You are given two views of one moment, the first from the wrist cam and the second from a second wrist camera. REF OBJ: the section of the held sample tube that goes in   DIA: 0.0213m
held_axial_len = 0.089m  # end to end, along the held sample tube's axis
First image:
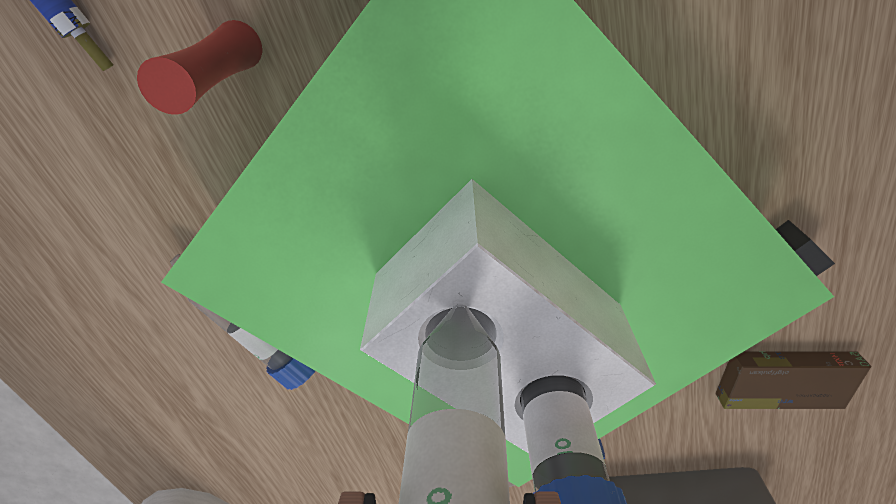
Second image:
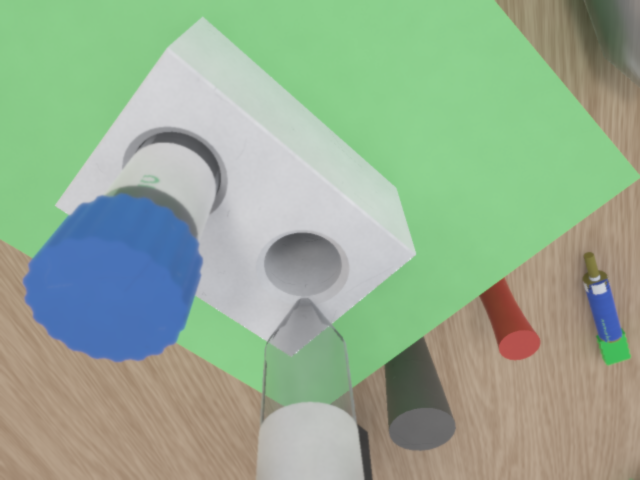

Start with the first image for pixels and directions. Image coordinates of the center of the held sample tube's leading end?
(460, 311)

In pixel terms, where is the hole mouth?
(460, 339)

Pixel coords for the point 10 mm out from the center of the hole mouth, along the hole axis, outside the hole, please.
(461, 363)

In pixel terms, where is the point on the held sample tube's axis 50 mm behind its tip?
(455, 467)

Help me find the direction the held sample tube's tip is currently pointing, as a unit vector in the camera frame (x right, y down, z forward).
[0.04, -0.54, 0.84]

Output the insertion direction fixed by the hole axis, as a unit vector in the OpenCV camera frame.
[0.00, -0.54, 0.84]

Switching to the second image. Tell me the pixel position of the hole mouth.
(302, 269)

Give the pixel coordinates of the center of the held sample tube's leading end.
(304, 305)

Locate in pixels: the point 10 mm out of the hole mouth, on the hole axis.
(301, 292)

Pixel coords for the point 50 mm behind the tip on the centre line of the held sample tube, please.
(309, 460)

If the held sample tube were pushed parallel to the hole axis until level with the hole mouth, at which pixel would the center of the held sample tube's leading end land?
(304, 302)

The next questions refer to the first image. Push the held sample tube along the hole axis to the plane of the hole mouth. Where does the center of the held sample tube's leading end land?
(460, 309)

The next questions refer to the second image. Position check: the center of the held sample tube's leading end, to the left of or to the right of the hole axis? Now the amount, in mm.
right, 1 mm

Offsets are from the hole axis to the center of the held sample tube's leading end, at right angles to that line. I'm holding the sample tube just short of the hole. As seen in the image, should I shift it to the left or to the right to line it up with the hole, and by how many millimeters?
To the left, 1 mm

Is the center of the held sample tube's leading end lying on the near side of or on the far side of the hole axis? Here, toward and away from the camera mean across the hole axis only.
far side

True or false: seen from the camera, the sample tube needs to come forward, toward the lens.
True

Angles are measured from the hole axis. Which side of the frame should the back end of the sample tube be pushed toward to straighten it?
Left

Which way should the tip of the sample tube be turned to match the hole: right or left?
Right
